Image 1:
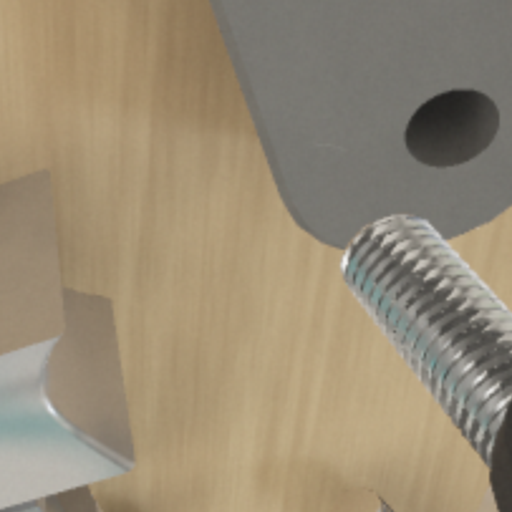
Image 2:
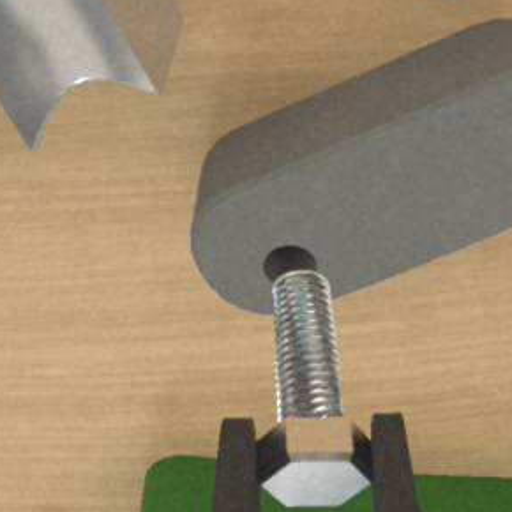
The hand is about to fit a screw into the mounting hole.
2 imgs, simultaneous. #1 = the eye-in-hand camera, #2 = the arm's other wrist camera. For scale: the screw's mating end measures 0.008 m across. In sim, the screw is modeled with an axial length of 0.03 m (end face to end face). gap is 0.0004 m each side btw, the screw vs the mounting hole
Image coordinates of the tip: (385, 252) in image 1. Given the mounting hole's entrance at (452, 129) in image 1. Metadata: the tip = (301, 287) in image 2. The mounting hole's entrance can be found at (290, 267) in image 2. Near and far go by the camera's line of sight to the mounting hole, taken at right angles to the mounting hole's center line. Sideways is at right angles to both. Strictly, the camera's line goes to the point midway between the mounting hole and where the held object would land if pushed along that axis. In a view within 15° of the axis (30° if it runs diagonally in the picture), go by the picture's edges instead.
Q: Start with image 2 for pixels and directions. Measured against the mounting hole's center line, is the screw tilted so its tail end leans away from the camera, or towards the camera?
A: Away

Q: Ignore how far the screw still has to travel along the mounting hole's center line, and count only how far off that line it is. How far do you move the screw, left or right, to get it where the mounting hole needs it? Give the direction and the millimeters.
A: 2 mm left

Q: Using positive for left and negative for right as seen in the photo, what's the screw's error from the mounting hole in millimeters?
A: -2 mm

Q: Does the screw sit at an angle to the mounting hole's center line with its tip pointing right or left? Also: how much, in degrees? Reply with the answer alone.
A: 3 degrees left

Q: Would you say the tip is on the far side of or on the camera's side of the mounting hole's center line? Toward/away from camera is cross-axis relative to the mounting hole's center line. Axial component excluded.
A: Camera's side

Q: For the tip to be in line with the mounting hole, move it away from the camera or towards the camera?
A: Away
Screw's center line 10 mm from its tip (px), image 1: (452, 331)
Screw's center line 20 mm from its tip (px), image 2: (310, 412)
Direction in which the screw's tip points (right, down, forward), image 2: [-0.10, -0.59, 0.80]
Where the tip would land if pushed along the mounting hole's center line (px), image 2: (300, 200)
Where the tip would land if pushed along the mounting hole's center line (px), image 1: (320, 109)

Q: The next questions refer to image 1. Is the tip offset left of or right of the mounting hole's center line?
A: Left
